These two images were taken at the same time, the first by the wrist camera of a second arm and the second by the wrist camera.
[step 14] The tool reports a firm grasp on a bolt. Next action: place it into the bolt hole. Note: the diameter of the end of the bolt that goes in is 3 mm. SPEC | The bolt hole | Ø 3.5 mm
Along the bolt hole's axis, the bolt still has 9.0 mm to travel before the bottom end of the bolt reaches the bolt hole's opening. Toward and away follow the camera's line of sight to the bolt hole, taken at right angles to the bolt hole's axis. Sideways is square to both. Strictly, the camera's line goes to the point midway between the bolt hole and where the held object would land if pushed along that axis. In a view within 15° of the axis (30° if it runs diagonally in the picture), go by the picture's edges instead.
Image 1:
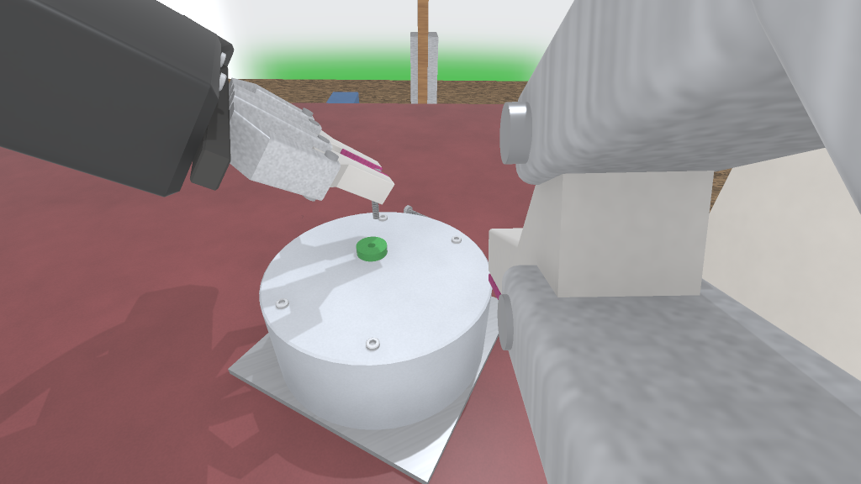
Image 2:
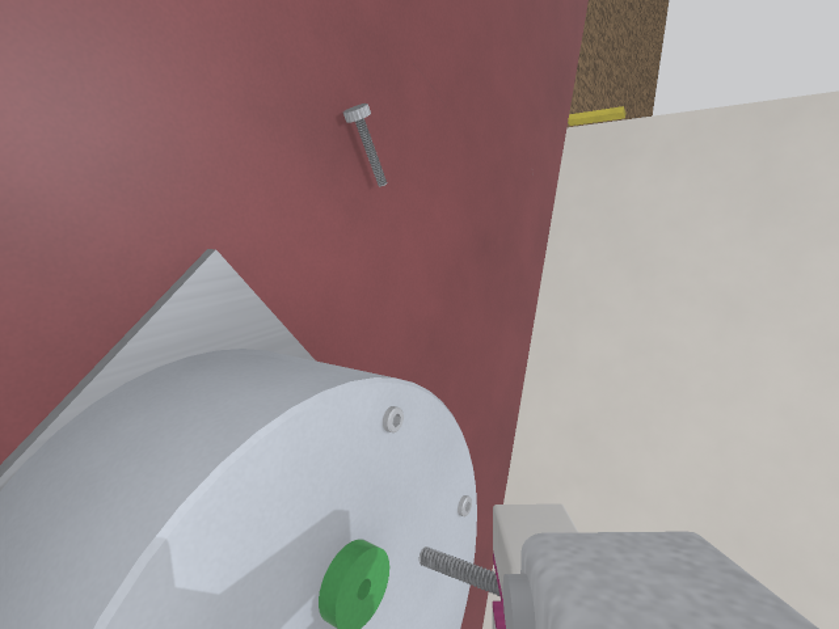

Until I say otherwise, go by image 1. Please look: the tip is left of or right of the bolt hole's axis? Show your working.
Tip at (376, 218), bolt hole at (371, 245)
Gap along the axis ≈ 9.0 mm
Pushed straight in, it lands at (377, 234)
Its miss has a component of 6.7 px right
Scale that way ≈ 2.21 px/mm
Offset = 6.7 / 2.21 = 3.0 mm
Final answer: Right
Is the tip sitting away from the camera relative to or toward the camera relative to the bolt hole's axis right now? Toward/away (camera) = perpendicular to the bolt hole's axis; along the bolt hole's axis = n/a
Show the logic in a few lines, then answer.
Image 1: tip at (376, 218), bolt hole at (371, 245)
Image 2: tip at (423, 555), bolt hole at (364, 589)
Let g be the gap along the axis, d the offset away from image 1's camera, and s the offset to the right in image 1
s ≈ 3.0 mm
In image 1 it looks 12.1 mm out along the axis: 0.81 g + 0.58 d - 0.01 s = 12.1
In image 2 it looks 6.4 mm out along the axis: 0.85 g - 0.31 d + 0.43 s = 6.4
Solving: g = 9.0 mm, d = 8.3 mm
Final answer: Away
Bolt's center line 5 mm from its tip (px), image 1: (375, 208)
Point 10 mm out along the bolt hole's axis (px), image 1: (369, 226)
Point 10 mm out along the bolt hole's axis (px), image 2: (411, 616)
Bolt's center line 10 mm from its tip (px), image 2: (477, 576)
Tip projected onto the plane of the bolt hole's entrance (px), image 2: (381, 536)
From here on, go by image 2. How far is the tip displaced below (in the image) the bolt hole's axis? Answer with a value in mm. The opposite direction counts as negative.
-8.6
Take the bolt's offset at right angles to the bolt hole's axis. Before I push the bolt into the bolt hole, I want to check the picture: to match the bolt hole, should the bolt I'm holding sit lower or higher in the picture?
lower
